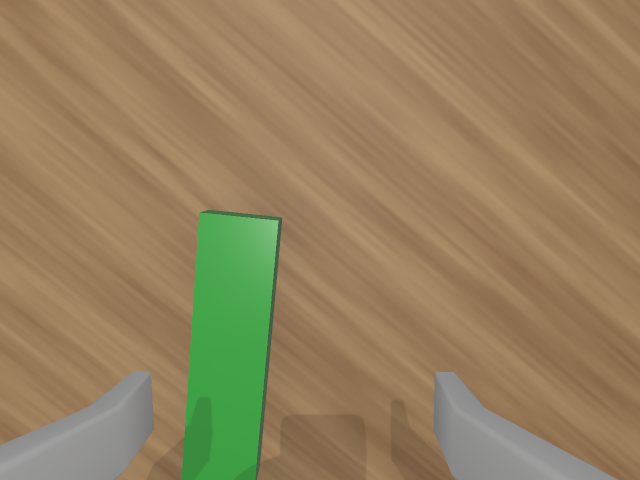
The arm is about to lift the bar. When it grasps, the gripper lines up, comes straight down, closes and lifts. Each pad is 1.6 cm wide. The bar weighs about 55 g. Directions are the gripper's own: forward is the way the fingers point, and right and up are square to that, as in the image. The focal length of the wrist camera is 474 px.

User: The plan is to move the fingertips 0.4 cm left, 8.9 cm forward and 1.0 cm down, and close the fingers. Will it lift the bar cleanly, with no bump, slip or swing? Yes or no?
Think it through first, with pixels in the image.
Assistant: Open fingertips: [219, 328] and [380, 328]
Their height above the table: 0.5 cm
Way in: a finger hits the bar at [203, 317].
Answer: No

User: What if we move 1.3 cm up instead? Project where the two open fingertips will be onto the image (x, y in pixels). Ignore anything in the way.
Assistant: [149, 353] and [435, 353]

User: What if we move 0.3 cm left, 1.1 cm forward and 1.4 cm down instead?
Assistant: [160, 428] and [413, 429]

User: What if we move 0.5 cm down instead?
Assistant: [153, 421] and [433, 423]

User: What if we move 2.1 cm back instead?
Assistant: [114, 450] and [456, 452]
